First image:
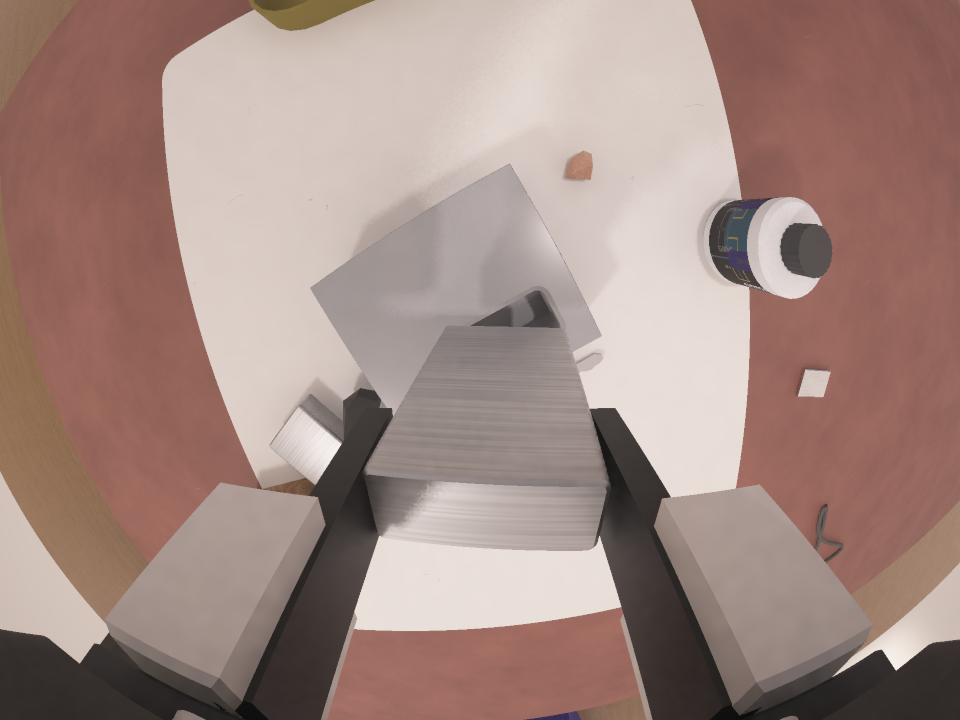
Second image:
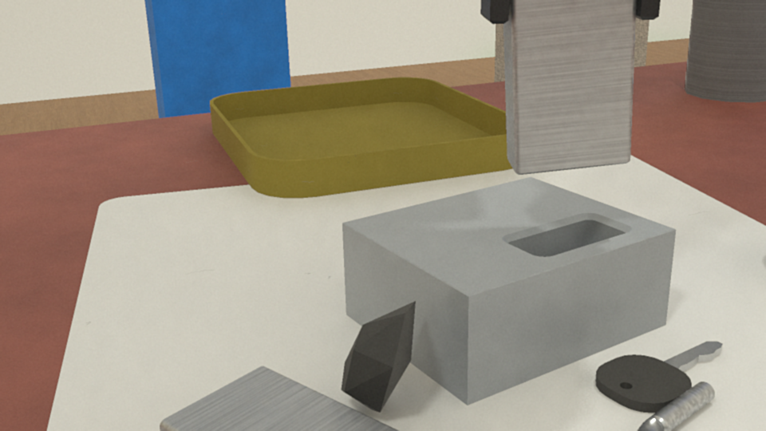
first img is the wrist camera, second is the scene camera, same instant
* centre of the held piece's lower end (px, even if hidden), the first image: (504, 350)
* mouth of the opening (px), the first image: (505, 335)
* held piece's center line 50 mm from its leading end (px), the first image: (494, 435)
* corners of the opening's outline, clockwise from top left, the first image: (446, 340), (541, 287), (564, 331), (471, 380)
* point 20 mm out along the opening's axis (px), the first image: (507, 350)
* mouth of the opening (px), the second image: (567, 233)
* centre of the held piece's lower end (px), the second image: (567, 161)
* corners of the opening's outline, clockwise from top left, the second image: (503, 238), (590, 213), (630, 228), (542, 256)
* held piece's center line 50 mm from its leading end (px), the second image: (568, 15)
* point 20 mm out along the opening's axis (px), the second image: (570, 179)
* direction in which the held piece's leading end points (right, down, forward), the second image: [0.09, 0.90, 0.42]
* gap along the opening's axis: 26 mm
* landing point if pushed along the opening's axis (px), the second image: (563, 231)
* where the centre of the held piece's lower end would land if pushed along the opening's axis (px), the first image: (502, 330)

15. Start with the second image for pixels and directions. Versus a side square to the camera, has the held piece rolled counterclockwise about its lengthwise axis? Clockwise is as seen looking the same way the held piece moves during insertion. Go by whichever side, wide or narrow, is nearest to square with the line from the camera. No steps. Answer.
yes

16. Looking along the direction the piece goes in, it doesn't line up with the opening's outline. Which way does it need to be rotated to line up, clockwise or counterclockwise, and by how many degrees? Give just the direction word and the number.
counterclockwise 29

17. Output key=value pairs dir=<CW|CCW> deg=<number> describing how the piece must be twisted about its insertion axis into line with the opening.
dir=CCW deg=29

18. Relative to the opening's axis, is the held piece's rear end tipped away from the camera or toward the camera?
toward

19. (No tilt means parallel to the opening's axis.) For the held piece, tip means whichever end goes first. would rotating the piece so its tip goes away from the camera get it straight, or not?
no

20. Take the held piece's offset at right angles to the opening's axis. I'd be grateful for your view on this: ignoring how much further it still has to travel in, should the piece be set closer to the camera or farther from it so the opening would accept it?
closer

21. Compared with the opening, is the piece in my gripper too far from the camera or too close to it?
It's too far from the camera.

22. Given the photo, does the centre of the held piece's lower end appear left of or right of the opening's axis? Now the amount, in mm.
left, 1 mm

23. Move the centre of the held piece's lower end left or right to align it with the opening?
right

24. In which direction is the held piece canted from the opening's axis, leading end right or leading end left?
right

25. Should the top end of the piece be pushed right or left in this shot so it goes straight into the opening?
Right.

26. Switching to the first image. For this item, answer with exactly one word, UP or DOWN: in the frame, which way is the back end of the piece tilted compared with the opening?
DOWN

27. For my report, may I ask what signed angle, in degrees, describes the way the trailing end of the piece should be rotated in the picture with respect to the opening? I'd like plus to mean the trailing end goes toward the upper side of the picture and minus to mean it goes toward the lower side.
+4°

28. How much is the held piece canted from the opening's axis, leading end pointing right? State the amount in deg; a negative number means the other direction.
4

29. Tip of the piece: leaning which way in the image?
Right
